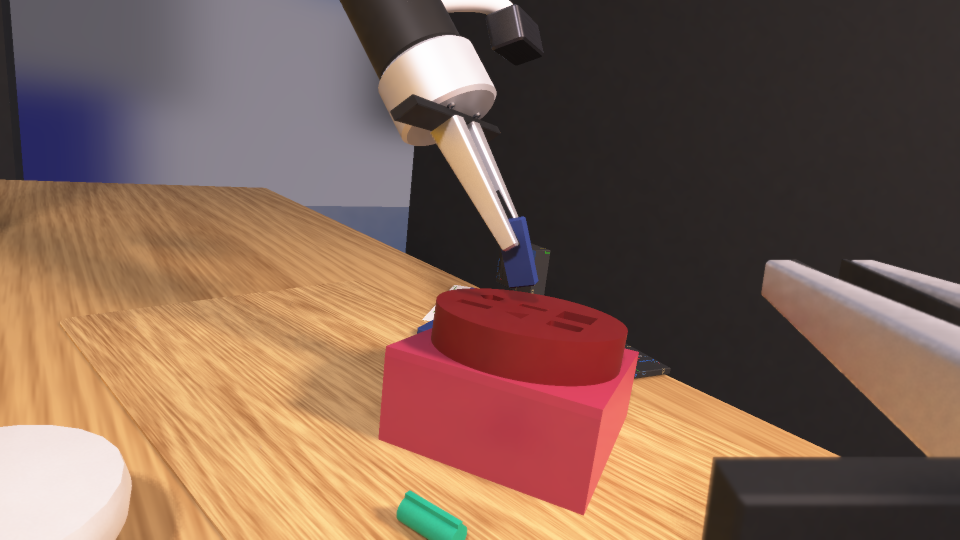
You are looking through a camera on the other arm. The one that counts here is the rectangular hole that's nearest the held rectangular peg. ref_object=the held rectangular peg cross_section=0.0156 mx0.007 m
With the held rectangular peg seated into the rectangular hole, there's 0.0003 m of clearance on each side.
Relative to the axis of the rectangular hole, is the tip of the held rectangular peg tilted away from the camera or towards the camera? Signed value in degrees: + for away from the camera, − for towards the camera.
+5

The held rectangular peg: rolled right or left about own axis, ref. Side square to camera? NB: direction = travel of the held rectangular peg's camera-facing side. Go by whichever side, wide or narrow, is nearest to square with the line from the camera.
Left

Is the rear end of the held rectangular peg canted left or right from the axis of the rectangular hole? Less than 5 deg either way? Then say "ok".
Left

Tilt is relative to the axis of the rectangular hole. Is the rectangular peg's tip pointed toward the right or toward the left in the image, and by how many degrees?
Toward the right, 20°

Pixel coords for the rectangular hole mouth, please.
(533, 307)

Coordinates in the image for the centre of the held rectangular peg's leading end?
(524, 285)

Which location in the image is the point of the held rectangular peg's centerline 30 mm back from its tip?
(513, 234)

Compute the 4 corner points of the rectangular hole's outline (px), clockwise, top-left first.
(518, 305), (522, 303), (548, 309), (544, 311)

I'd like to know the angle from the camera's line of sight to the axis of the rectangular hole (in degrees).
78 deg

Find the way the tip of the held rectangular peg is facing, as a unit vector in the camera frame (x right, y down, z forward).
[0.21, 0.96, 0.19]

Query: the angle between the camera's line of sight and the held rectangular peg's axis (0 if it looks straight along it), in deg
76 deg

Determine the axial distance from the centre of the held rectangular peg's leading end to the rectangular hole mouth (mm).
11.5 mm

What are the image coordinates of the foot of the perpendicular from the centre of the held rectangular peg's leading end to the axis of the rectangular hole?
(536, 287)

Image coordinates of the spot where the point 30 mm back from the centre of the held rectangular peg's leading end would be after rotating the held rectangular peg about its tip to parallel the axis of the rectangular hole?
(532, 233)

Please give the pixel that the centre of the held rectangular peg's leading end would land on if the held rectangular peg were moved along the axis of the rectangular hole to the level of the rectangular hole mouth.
(520, 305)

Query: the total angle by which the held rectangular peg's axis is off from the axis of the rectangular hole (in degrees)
21 deg
